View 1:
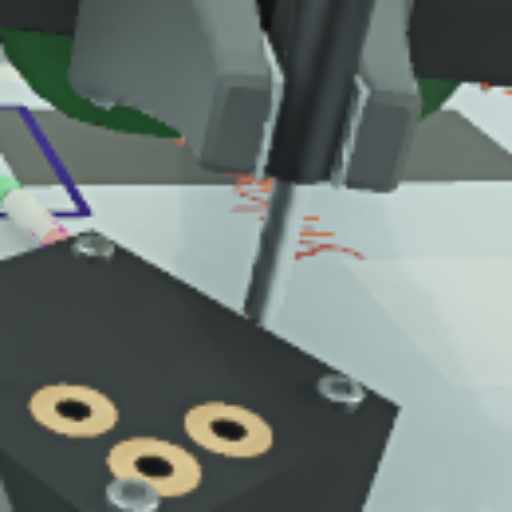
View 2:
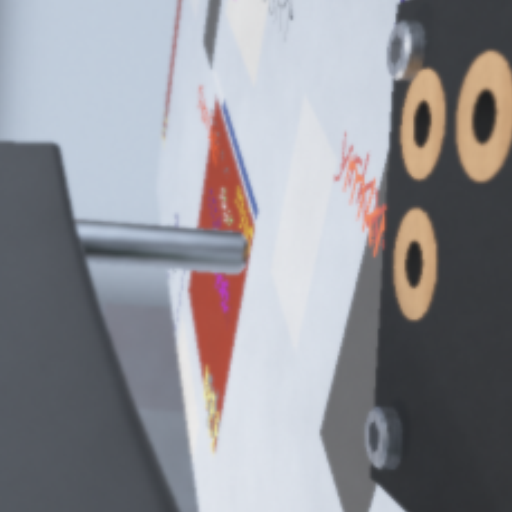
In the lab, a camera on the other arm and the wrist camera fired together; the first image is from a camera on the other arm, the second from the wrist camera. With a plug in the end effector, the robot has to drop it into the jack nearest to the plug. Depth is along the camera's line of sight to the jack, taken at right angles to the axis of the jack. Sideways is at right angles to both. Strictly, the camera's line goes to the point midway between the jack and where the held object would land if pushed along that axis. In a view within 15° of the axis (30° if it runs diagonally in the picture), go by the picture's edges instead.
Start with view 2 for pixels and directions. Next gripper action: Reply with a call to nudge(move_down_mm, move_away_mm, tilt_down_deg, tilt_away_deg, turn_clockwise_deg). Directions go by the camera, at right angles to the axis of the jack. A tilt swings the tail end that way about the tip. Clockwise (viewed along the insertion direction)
nudge(0.0, 0.0, 1, 1, 0)
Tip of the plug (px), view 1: (259, 317)
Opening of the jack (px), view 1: (228, 429)
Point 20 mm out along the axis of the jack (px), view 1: (268, 283)
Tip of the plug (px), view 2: (244, 253)
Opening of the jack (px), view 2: (414, 264)
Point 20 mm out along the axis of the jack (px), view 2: (198, 250)
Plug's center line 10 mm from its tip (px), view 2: (137, 244)
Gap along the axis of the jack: 16 mm
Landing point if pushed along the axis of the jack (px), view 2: (414, 263)
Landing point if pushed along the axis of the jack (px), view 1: (228, 430)
